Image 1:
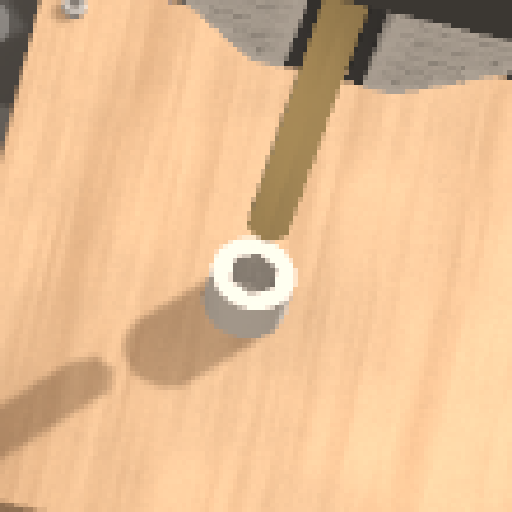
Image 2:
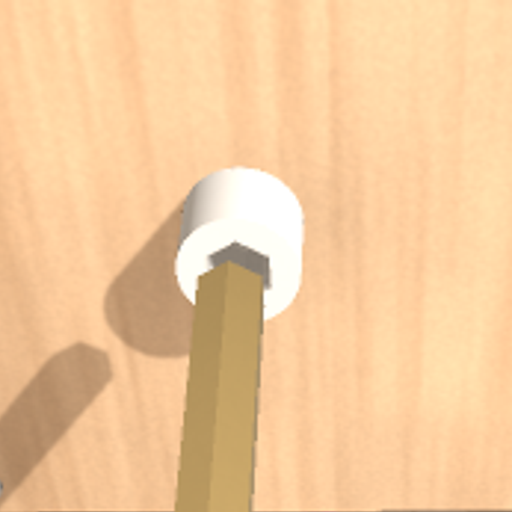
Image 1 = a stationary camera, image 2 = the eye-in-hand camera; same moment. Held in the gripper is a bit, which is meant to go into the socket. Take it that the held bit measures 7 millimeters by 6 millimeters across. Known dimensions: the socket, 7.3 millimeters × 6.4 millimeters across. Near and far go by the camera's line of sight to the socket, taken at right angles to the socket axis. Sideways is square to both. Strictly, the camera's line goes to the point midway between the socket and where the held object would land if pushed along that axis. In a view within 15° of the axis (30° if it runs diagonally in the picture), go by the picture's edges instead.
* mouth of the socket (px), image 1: (253,273)
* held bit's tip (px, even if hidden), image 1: (268,223)
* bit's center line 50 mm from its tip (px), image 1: (331,41)
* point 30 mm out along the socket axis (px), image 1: (289,165)
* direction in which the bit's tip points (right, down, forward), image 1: [0.01, 0.48, 0.88]
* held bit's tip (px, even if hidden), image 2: (231,288)
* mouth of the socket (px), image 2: (238,272)
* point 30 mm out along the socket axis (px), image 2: (218,488)
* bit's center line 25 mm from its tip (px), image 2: (216,483)
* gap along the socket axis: 7.8 mm
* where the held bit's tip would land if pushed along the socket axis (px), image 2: (236,238)
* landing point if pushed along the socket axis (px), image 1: (259,251)

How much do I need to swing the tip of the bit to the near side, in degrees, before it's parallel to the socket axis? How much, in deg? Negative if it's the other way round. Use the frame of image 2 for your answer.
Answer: -1.4

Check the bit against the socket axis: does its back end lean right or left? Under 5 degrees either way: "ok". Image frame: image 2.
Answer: ok

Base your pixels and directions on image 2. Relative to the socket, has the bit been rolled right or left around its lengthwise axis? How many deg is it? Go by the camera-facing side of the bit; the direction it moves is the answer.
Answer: right, 0.9 degrees

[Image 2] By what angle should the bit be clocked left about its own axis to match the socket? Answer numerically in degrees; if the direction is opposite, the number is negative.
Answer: 0.9

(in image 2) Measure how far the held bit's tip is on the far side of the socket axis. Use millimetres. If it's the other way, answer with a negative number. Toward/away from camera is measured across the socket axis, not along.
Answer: -4.0

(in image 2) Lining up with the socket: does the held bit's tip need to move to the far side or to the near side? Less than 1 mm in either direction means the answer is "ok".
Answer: far side
